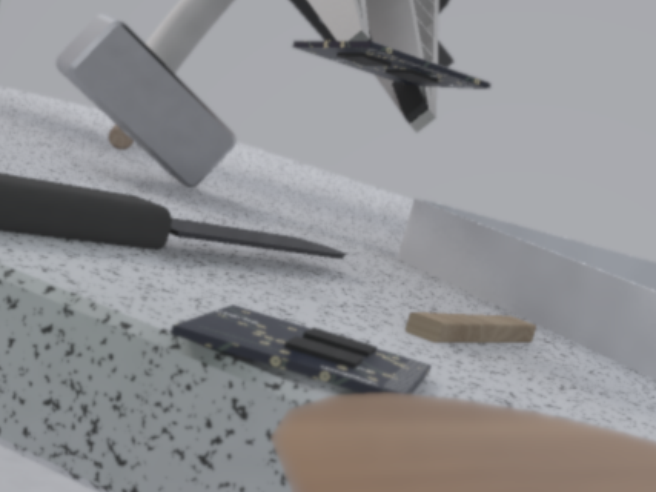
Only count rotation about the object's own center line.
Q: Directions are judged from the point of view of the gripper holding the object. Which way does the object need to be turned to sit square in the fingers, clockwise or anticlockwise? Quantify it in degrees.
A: Anticlockwise, 29°

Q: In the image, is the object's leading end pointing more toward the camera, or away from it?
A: Toward

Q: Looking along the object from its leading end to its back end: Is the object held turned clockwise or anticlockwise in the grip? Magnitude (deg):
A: Anticlockwise, 29°

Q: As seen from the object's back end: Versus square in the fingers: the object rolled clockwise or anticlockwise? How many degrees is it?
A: Clockwise, 29°
